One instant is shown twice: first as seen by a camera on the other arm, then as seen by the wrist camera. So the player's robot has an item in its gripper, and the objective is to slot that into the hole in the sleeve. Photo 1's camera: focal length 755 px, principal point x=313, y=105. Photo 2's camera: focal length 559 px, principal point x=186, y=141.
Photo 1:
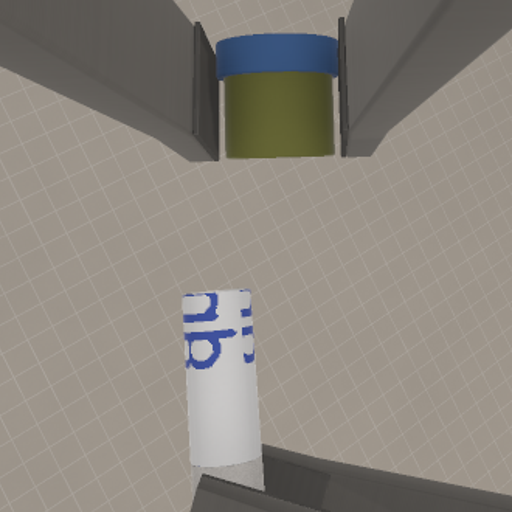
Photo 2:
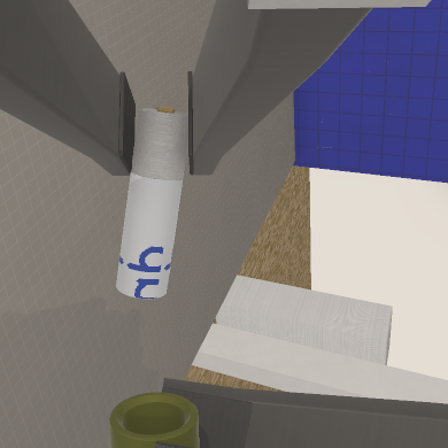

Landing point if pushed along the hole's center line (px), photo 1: x=213, y=159
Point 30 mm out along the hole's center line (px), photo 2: x=151, y=297
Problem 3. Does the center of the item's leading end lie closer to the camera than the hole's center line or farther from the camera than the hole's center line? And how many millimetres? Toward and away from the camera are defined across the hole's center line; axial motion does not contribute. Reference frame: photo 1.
Farther, 5.5 mm
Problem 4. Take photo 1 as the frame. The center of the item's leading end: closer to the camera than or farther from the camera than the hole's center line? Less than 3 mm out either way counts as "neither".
Farther
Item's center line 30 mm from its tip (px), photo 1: x=225, y=442
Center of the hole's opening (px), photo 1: x=280, y=157
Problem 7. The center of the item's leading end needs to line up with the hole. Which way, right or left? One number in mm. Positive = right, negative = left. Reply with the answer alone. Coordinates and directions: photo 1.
+14.1
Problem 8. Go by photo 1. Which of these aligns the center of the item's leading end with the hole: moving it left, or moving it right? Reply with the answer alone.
Right
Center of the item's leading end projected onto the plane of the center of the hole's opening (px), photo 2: x=143, y=385
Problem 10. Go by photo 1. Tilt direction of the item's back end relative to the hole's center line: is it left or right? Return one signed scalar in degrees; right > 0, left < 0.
+3
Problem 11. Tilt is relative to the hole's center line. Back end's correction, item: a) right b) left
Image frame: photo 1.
b
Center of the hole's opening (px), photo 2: x=154, y=413
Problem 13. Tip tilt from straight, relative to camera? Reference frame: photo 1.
10° away from the camera.
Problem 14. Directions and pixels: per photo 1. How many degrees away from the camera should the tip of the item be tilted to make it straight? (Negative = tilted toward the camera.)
-10°
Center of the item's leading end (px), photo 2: x=141, y=289
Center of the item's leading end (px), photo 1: x=216, y=290
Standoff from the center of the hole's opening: 27.5 mm
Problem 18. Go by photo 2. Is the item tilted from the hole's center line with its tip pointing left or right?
Left
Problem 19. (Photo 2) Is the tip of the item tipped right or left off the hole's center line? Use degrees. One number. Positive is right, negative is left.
-9
